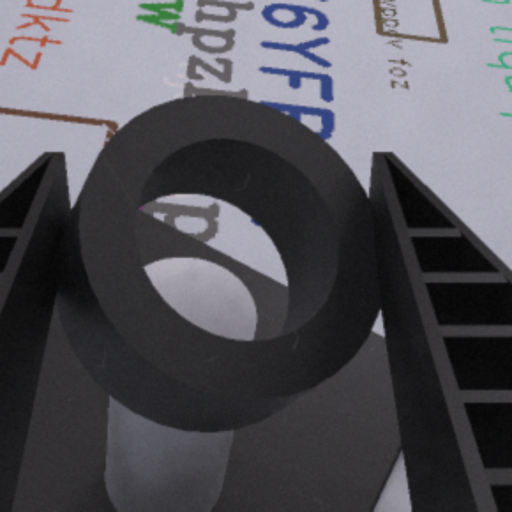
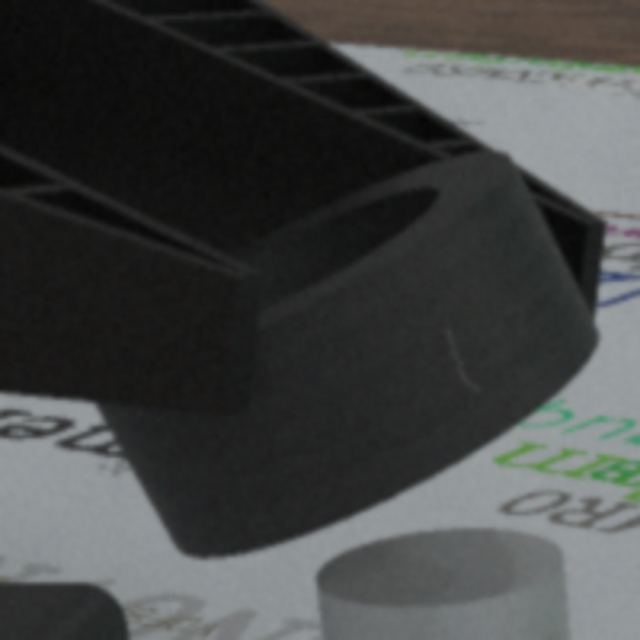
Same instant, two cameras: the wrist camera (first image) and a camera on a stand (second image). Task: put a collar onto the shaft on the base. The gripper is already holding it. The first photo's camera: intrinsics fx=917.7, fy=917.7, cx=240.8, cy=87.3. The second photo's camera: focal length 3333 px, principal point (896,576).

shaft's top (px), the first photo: (186,312)
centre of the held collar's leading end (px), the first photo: (199,281)
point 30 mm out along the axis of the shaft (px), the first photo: (202,194)
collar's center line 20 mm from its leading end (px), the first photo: (239,234)
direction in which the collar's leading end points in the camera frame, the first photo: [-0.34, 0.52, 0.79]
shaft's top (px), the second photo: (440,566)
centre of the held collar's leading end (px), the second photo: (388,437)
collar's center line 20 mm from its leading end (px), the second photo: (296,265)
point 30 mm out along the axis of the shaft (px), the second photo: (412,282)
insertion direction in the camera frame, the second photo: [0.05, 0.95, 0.32]
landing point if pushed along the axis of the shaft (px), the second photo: (401,564)
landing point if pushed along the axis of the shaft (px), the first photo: (192,332)
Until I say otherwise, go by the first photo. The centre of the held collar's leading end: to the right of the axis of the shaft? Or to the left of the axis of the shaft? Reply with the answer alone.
right
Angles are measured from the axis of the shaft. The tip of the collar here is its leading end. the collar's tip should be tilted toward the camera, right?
yes
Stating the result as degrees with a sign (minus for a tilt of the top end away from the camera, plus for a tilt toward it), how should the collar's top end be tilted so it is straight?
-17°
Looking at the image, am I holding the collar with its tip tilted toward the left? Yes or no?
Yes
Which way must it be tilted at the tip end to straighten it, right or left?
right
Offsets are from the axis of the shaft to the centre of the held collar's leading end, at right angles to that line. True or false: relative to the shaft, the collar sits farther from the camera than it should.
False
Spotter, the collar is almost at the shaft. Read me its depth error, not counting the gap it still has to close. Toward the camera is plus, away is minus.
+4 mm
